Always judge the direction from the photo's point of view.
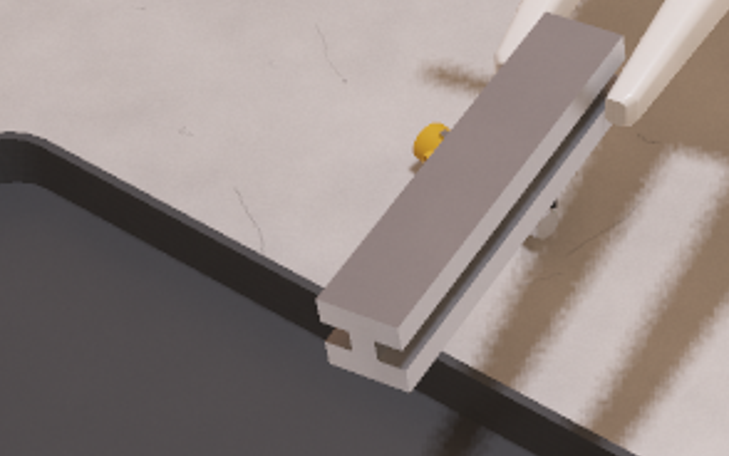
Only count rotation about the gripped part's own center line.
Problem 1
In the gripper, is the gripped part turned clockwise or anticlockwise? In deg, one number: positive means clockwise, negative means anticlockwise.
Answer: -6
